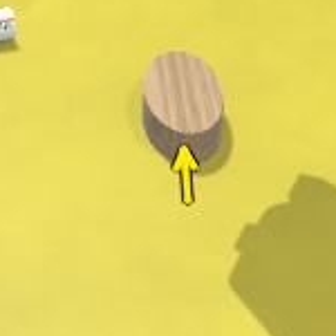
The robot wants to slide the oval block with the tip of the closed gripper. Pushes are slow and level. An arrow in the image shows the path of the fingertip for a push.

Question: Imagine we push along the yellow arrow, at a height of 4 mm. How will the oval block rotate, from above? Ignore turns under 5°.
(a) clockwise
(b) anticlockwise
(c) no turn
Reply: c

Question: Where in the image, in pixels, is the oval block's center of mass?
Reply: (182, 106)

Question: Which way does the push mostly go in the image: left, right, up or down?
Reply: up

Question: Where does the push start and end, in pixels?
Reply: From (188, 200) to (183, 149)
